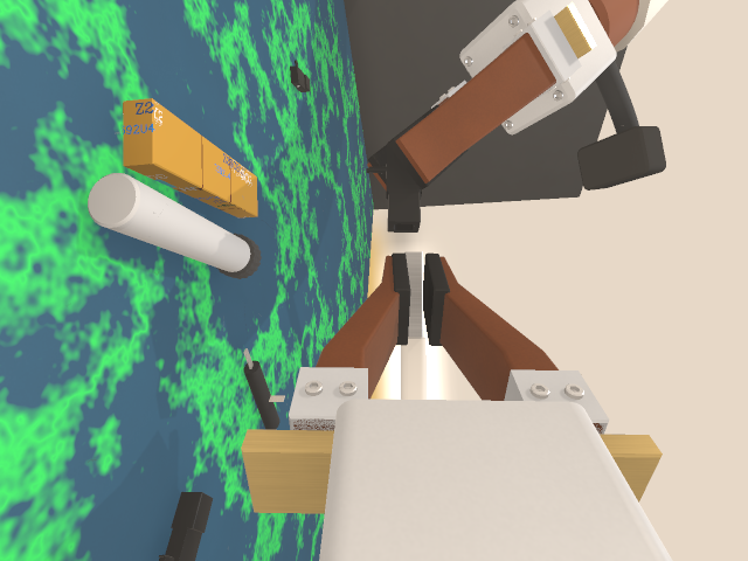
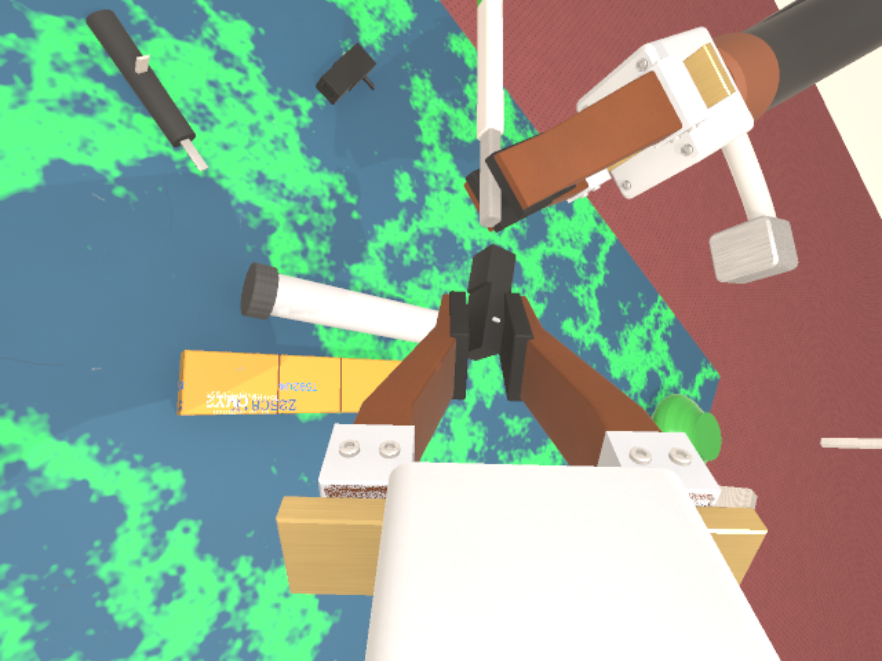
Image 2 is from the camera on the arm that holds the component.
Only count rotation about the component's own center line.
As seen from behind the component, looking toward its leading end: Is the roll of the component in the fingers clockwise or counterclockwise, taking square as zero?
Clockwise
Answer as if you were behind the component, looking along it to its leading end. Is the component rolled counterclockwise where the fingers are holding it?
No
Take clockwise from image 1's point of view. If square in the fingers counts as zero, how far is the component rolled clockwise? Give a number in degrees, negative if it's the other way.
-28
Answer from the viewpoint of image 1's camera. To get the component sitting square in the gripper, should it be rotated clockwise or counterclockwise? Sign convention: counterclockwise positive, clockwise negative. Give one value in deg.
-28
